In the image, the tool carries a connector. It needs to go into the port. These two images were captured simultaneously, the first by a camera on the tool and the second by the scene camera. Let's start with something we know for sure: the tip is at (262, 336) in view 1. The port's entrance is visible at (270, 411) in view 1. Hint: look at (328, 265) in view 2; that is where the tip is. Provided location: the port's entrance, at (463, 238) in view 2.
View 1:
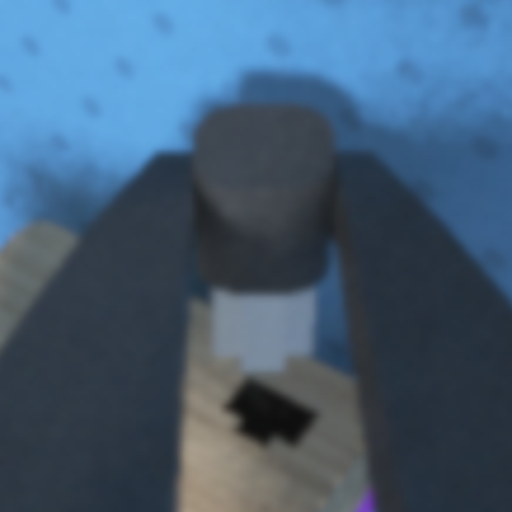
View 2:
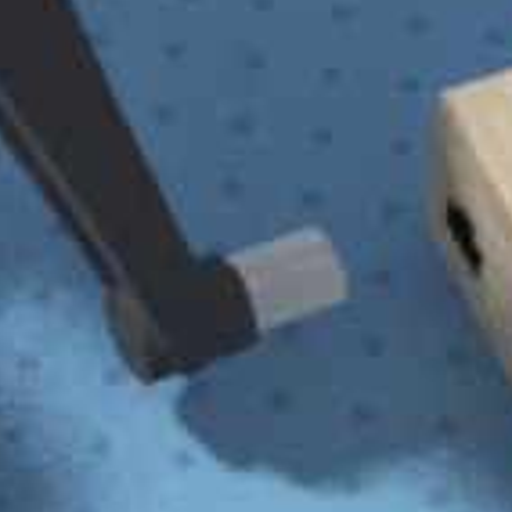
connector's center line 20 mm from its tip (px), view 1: (263, 225)
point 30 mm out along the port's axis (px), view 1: (283, 274)
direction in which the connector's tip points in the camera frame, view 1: [0.02, 0.83, 0.56]
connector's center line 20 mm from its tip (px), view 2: (204, 309)
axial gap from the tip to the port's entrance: 22 mm
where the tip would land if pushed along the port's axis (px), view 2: (466, 221)
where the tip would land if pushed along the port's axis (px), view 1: (255, 432)
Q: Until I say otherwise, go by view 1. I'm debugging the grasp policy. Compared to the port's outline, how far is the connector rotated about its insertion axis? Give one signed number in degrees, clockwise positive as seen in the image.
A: -33°
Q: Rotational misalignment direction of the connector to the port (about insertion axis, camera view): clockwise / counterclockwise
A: counterclockwise
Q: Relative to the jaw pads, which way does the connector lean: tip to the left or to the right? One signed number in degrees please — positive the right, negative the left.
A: +1
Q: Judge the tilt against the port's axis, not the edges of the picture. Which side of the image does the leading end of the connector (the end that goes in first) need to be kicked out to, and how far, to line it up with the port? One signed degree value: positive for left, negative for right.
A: 2°
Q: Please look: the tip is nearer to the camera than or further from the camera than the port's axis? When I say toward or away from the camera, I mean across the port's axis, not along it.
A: nearer
